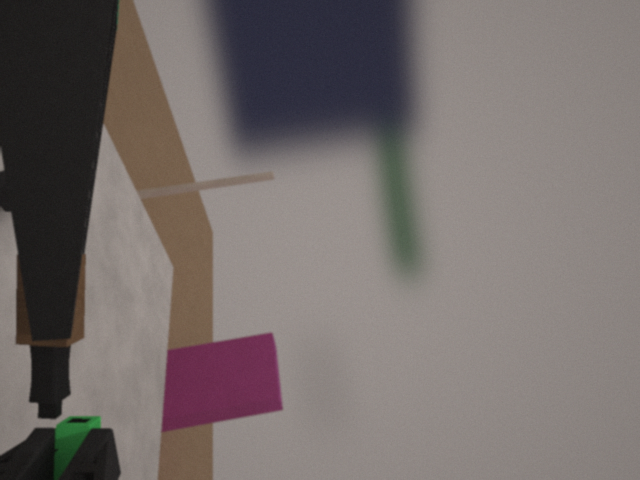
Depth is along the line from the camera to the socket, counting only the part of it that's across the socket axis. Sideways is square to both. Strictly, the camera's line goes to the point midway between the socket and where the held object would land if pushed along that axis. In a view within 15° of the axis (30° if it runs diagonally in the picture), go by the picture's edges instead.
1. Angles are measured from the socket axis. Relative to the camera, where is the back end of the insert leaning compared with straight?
Toward the camera
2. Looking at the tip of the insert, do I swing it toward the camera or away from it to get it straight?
Toward
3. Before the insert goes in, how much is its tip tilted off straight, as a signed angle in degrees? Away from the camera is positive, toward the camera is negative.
+5.9°
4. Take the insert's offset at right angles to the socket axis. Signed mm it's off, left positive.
8.1 mm
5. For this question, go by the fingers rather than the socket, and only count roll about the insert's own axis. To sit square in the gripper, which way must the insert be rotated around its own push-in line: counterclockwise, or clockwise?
It must be rotated counterclockwise, by 26.4 degrees.
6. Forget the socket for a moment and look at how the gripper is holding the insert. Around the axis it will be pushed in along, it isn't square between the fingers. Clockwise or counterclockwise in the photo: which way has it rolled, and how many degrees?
clockwise, 26.4 degrees
